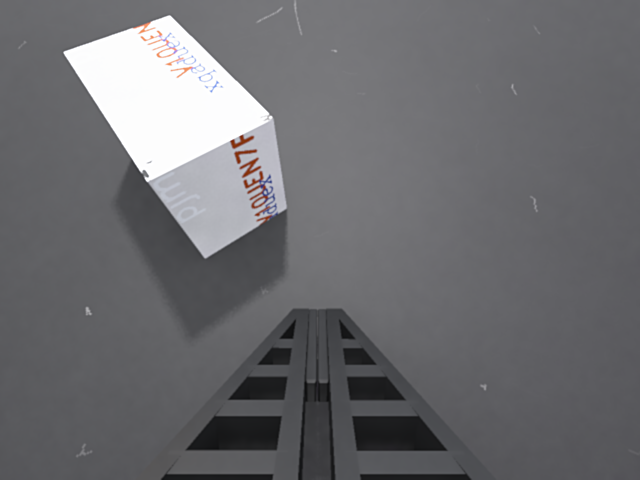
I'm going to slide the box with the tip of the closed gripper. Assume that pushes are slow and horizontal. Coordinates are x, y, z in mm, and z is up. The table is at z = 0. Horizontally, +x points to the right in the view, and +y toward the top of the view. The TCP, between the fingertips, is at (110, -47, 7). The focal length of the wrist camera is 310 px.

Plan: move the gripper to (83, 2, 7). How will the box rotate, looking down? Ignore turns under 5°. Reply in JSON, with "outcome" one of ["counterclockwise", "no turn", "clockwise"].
{"outcome": "counterclockwise"}

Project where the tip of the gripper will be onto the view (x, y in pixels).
(244, 185)

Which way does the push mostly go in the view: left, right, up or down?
up

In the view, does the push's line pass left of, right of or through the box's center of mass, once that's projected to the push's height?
Right of it

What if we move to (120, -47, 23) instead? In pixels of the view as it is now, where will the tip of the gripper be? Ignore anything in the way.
(356, 301)
